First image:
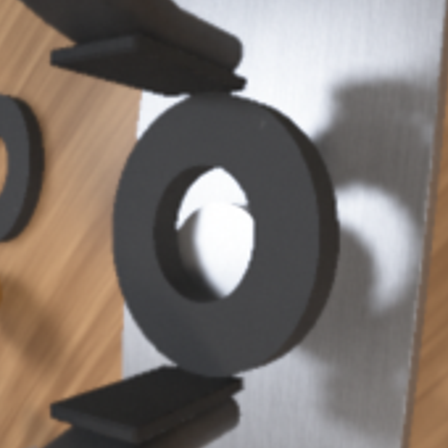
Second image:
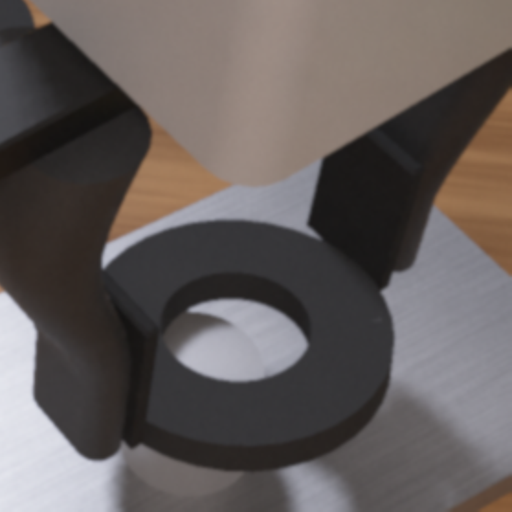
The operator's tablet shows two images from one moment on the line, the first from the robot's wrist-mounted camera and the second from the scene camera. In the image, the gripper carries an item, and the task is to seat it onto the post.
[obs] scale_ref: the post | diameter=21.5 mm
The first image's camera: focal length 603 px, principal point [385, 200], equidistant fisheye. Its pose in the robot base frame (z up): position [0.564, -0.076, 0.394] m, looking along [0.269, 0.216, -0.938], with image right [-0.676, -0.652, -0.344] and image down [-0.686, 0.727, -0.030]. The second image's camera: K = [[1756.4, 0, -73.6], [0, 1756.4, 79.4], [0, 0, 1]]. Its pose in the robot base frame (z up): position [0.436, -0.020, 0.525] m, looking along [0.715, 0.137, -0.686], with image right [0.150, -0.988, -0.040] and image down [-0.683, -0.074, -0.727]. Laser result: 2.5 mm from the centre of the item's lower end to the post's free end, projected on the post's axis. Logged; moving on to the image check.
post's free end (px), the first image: [217, 263]
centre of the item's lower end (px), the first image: [223, 234]
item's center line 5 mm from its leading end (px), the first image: [203, 234]
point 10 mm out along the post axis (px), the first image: [181, 267]
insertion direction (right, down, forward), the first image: [0.34, 0.03, 0.94]
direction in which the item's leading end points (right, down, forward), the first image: [0.44, 0.04, 0.90]
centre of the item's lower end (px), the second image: [234, 352]
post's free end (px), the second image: [193, 366]
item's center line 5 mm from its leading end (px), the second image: [235, 329]
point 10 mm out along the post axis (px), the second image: [197, 324]
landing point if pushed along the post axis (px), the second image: [233, 362]
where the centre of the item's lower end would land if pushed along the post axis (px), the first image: [231, 233]

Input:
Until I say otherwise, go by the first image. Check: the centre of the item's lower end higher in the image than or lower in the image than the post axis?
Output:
higher

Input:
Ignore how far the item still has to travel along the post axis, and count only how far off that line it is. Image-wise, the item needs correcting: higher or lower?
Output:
Lower

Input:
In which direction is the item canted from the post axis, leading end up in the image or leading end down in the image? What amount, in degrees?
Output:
down, 1°

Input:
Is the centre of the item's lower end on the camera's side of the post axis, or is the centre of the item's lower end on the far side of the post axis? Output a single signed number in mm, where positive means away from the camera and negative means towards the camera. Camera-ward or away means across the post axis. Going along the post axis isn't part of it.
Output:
-3.5

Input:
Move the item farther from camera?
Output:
Yes

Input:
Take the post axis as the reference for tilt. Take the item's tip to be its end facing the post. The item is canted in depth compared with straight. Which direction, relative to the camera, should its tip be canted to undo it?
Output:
Away from the camera

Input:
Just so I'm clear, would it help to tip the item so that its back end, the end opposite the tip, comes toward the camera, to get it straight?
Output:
Yes
